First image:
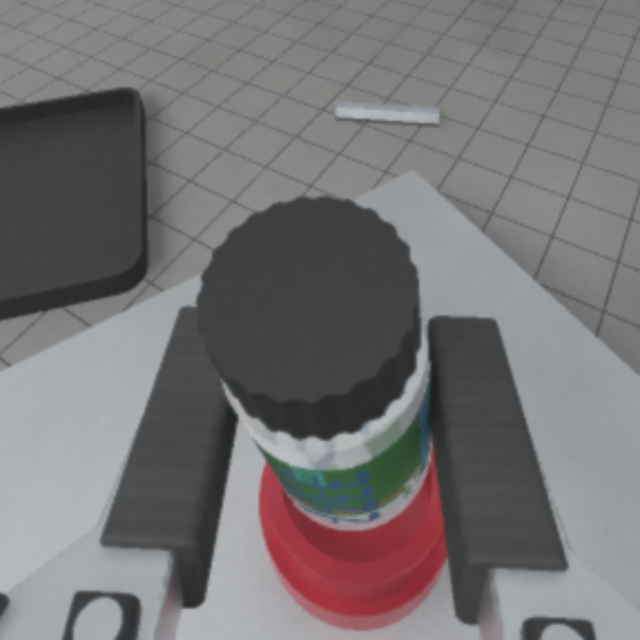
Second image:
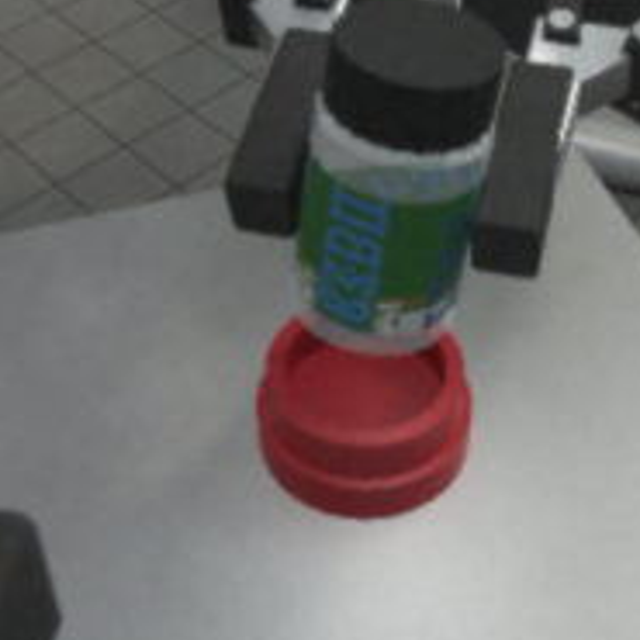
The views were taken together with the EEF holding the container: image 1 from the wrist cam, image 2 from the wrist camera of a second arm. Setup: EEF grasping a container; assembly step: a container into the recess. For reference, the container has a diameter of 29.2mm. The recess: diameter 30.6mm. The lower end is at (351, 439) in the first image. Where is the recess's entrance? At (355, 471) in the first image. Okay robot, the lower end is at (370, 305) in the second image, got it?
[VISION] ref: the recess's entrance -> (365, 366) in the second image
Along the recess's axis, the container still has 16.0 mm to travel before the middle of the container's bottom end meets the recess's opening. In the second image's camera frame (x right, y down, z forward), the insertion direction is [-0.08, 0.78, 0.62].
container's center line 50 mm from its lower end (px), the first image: (312, 306)
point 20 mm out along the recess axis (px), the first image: (355, 425)
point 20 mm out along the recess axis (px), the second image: (366, 292)
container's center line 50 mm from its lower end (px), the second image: (414, 68)
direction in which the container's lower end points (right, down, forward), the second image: [-0.19, 0.82, 0.53]
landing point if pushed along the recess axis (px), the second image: (369, 364)
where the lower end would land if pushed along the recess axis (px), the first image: (352, 475)
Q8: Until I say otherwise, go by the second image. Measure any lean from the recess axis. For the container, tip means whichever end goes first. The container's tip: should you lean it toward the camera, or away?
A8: away
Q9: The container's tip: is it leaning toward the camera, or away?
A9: toward
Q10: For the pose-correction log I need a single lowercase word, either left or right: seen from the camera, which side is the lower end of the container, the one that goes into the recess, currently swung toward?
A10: left
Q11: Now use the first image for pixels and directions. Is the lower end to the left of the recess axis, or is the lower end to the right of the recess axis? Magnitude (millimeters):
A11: left, 1 mm
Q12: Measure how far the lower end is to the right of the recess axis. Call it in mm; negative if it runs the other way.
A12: -1
